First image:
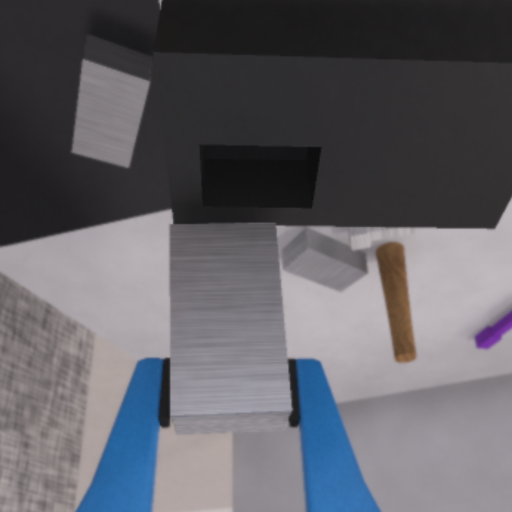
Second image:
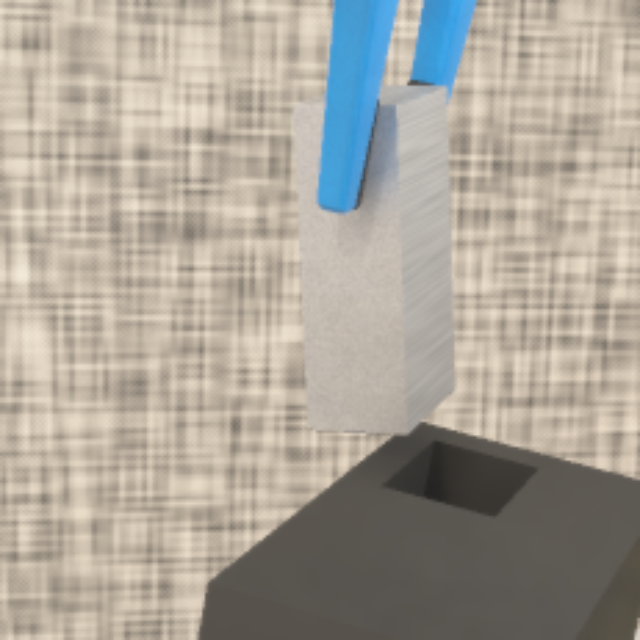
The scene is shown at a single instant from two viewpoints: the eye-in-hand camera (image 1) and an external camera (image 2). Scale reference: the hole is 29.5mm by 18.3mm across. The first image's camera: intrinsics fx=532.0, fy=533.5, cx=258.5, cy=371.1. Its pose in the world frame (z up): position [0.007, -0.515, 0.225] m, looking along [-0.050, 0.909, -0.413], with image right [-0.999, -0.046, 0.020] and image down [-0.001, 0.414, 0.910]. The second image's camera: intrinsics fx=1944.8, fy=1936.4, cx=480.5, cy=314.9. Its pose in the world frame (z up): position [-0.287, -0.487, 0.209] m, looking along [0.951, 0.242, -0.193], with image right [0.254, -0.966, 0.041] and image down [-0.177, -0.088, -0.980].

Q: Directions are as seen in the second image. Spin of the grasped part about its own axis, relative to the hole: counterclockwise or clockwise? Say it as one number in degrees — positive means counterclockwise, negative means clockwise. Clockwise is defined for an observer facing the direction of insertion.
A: 0.0
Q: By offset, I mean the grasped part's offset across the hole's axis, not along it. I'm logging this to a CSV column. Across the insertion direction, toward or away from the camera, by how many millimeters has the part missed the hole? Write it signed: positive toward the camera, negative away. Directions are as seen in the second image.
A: -13
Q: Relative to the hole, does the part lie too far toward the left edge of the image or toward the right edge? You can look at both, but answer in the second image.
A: It lies too far toward the left edge.
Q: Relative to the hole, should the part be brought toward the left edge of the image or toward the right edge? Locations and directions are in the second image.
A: It should be brought toward the right edge.
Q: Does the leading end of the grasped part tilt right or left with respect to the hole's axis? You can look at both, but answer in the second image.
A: right
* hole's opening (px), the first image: (259, 178)
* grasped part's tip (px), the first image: (223, 241)
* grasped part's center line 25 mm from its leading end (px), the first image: (227, 322)
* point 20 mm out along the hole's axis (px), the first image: (261, 232)
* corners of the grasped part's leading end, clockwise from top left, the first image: (169, 223), (275, 221), (271, 256), (175, 259)
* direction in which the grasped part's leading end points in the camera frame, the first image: [-0.06, -0.93, 0.36]
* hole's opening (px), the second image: (463, 476)
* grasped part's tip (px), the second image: (384, 410)
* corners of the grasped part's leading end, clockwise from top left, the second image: (307, 431), (362, 386), (455, 391), (407, 436)
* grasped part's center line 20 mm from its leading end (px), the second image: (379, 291)
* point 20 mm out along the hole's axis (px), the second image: (487, 357)
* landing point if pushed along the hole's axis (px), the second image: (379, 435)
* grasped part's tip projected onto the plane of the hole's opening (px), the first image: (223, 230)
